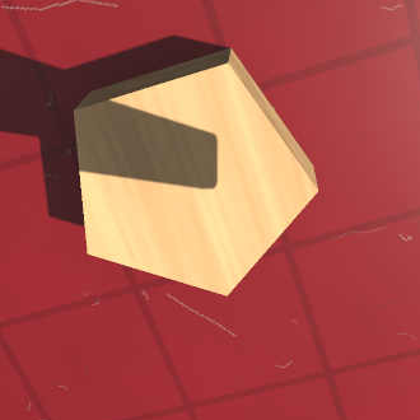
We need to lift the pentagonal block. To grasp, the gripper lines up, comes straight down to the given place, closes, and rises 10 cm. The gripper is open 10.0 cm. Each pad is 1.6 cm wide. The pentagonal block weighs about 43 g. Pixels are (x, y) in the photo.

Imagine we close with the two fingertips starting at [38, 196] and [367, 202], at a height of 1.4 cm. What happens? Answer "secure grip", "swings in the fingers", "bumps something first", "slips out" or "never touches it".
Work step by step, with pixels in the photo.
Way in: clear.
The fingers overlap it by 0.7 cm from their tips.
Width at the pads: 6.8 cm
Once gripped, the pads press on it about 5° from head-on.
Weight: about 43 g
Center of mass: [190, 175], 0.7 cm horizontally from the middle of where it's gripped
The pads can hold that.
Answer: secure grip
